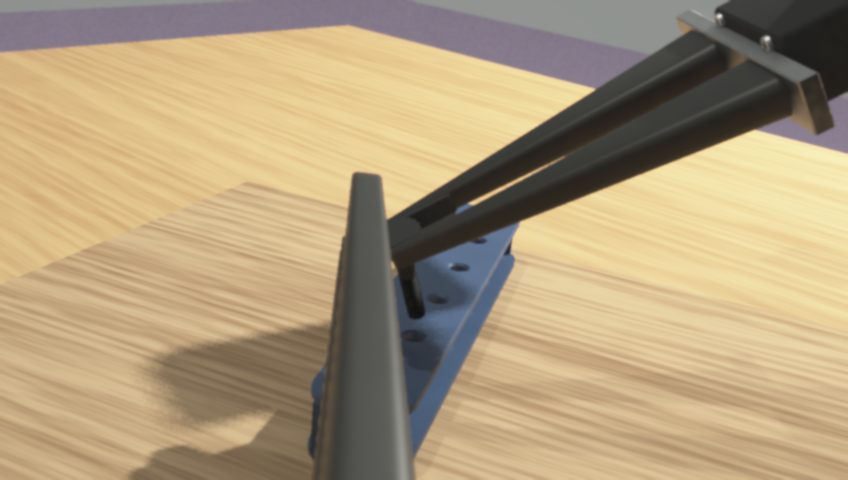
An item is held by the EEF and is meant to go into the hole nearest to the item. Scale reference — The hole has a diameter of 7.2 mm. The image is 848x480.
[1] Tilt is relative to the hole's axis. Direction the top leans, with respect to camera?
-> Toward the camera.
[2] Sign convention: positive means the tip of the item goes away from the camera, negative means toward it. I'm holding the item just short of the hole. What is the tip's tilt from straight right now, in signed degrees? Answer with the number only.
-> 14
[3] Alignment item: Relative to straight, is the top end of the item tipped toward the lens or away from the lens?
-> The top end is tipped 14° toward the lens.
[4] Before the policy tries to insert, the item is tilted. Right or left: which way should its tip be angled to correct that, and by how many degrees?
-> Left, 15 degrees
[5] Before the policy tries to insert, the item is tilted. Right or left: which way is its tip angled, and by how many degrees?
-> Right, 15 degrees
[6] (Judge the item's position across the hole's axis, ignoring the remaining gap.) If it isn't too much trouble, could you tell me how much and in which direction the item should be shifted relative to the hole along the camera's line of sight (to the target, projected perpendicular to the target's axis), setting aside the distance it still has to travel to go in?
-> 1.4 mm away from the camera
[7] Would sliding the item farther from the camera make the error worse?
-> No
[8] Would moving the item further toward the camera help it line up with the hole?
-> No
